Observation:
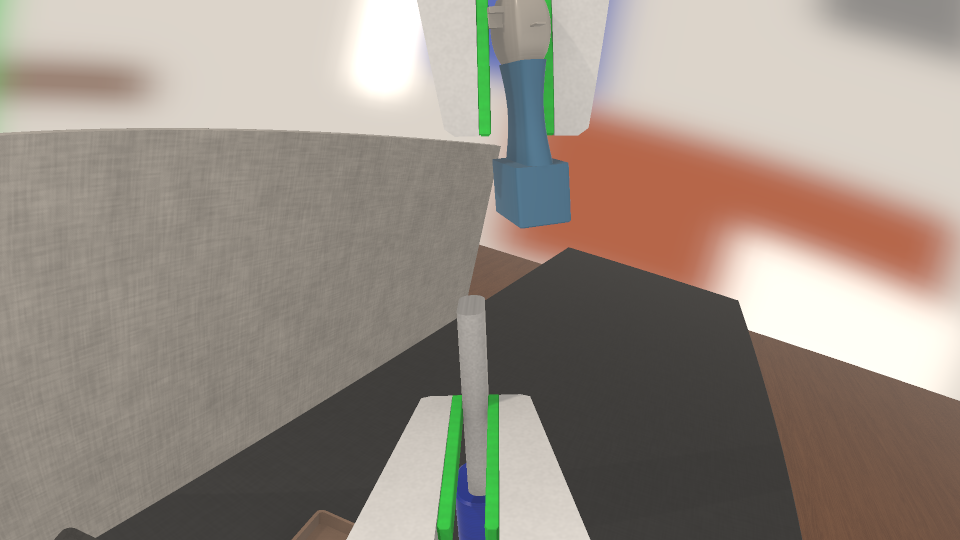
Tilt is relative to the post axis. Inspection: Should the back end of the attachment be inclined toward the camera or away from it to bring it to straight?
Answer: The back end should be inclined 2° away from the camera.
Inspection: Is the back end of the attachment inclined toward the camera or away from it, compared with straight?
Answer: The back end is inclined 2° toward the camera.
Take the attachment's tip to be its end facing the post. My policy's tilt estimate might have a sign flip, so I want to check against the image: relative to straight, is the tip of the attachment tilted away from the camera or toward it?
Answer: The tip is tilted away from the camera.
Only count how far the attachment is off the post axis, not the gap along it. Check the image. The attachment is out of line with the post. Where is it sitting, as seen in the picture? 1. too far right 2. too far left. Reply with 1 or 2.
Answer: 1
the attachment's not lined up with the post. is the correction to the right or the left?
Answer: to the left
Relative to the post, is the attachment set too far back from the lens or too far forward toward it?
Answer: Too far back from the lens, 6.9 mm.
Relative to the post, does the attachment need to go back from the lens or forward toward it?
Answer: Forward toward the lens, 6.9 mm.
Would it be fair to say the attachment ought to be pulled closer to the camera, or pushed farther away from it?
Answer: pulled
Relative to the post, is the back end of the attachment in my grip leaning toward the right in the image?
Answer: No
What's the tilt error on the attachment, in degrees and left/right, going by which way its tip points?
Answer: 2° right
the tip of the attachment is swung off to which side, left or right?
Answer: right
